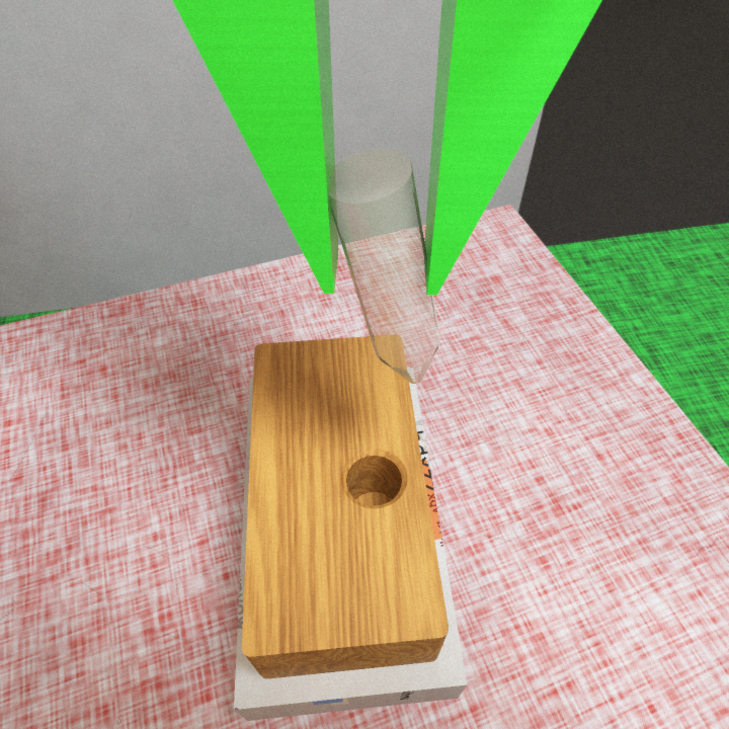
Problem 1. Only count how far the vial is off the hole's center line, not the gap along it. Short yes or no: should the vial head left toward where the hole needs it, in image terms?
Yes
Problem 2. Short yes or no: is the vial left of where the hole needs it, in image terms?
No
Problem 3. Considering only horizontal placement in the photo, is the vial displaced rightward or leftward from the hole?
It's displaced rightward.
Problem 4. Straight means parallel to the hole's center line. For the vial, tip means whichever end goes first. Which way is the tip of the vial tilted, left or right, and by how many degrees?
Right, 11 degrees
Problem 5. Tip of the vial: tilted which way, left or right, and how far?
11° to the right
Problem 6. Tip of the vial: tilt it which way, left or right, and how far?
11° to the left
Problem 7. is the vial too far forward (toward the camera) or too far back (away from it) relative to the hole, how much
too far back, 11.9 mm
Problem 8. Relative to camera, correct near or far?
Near
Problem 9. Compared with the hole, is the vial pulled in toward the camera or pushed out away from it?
Pushed out
